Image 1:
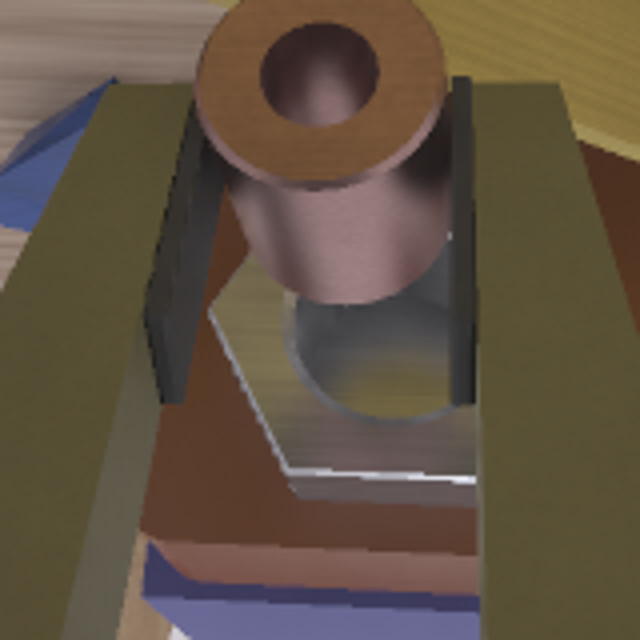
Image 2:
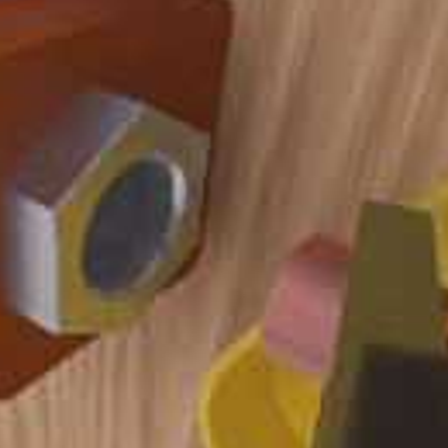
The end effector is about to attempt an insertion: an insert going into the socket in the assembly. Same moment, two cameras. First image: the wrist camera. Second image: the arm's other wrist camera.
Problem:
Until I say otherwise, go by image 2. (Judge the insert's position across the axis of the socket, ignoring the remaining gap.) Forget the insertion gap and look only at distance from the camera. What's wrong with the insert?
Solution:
Too close to the camera.
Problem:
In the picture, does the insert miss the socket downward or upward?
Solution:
It misses upward in the picture.
